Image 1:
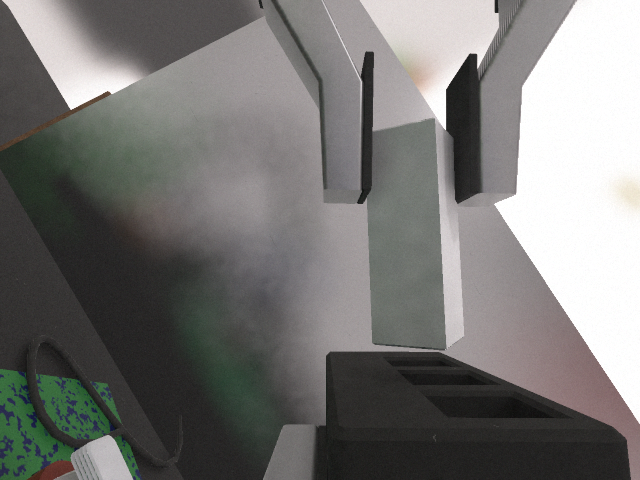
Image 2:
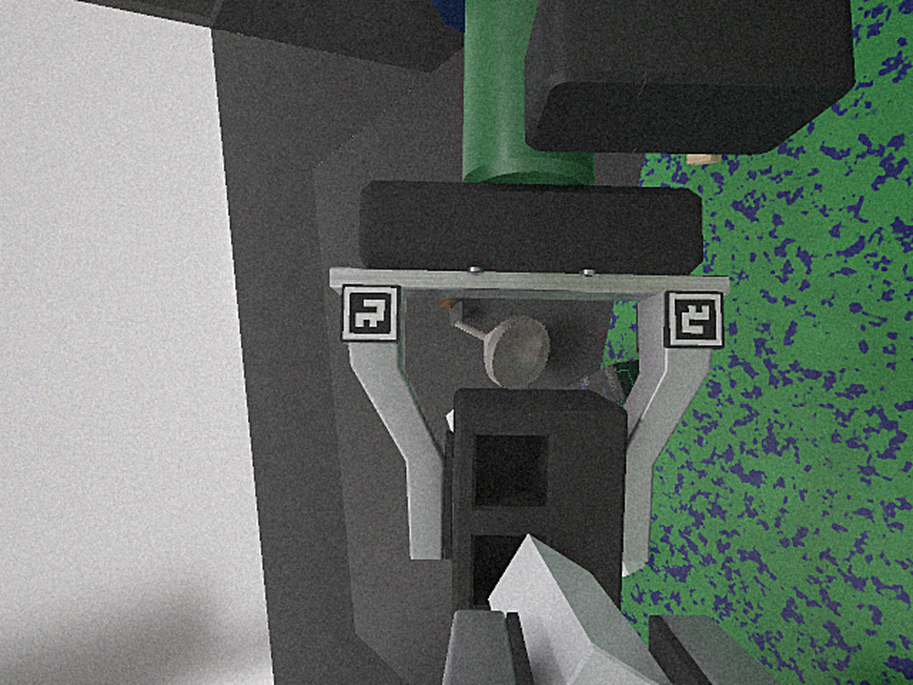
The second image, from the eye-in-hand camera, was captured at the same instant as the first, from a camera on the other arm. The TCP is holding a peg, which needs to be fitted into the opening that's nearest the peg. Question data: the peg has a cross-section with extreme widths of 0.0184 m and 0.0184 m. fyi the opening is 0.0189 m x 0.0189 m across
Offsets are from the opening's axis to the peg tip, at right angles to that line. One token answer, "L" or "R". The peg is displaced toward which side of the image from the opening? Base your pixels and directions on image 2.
R
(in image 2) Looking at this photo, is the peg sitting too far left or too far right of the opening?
It's sitting too far right.
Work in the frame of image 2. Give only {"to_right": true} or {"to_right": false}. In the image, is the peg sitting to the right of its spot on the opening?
{"to_right": true}
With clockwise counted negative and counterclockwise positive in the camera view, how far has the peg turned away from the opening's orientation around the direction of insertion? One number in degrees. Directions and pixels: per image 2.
-31°
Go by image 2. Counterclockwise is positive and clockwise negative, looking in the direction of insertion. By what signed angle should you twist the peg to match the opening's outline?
+31°
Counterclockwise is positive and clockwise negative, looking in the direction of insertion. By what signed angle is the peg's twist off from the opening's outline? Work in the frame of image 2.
-31°
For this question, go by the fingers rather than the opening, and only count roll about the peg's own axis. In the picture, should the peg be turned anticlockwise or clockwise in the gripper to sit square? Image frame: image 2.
anticlockwise
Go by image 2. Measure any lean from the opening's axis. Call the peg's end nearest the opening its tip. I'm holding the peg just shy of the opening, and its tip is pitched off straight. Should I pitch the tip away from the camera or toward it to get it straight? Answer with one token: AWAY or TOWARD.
TOWARD
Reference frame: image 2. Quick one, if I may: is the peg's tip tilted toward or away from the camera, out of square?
Away
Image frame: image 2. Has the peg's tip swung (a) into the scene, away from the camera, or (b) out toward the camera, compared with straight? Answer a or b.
a
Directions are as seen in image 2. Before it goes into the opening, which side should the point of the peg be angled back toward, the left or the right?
It should be angled back toward the right.
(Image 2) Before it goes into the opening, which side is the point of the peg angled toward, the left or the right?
It's angled toward the left.
